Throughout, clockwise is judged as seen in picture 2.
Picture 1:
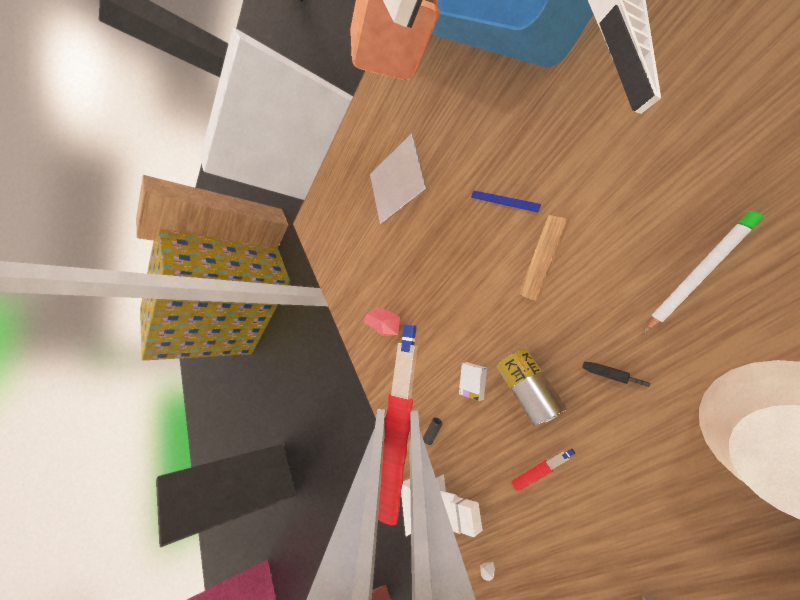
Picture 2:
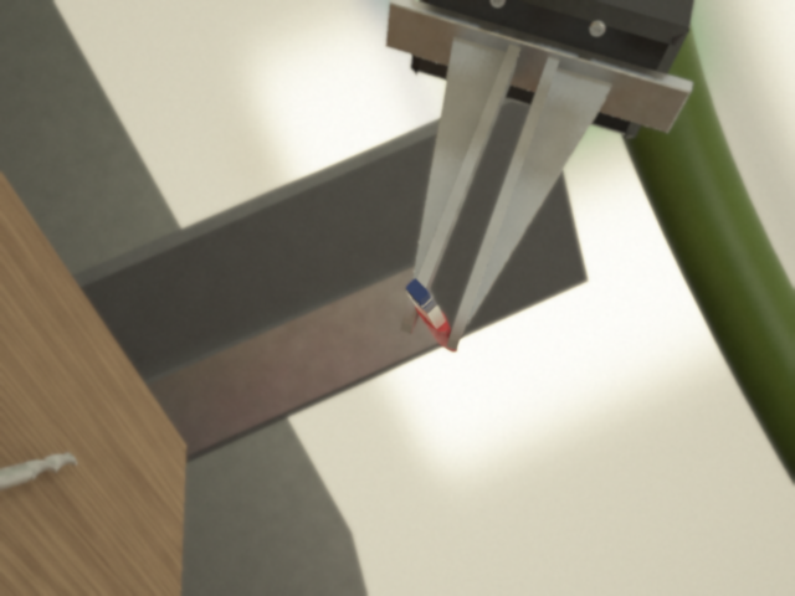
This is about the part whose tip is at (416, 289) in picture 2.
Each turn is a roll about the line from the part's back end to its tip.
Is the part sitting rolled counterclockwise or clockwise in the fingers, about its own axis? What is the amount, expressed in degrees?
28 degrees clockwise
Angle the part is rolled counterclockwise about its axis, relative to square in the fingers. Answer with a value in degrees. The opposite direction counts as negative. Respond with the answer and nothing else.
-28
